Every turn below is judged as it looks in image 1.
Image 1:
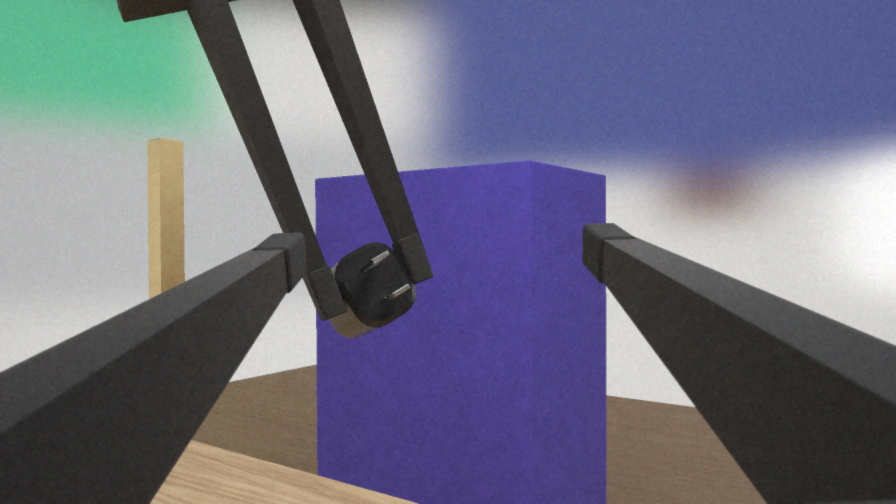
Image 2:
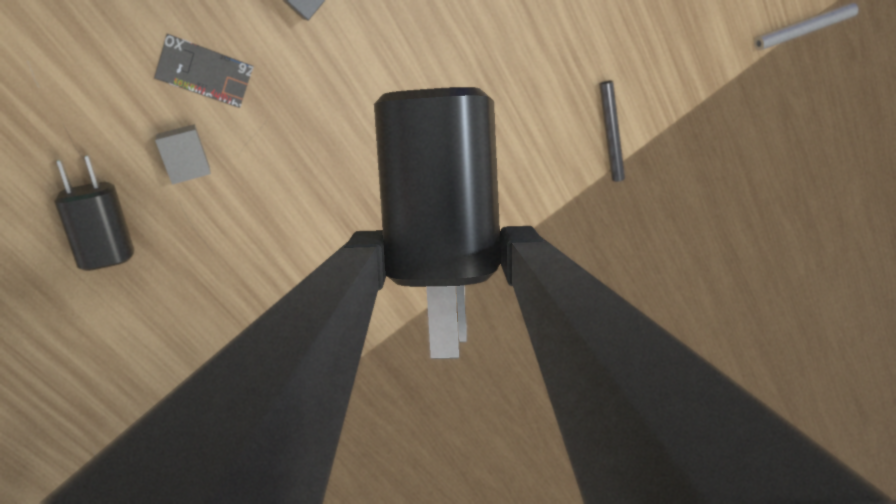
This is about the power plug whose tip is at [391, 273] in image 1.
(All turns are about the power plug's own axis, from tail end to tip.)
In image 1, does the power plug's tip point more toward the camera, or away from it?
Toward
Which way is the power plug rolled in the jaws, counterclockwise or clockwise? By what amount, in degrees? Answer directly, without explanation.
Counterclockwise, 10°
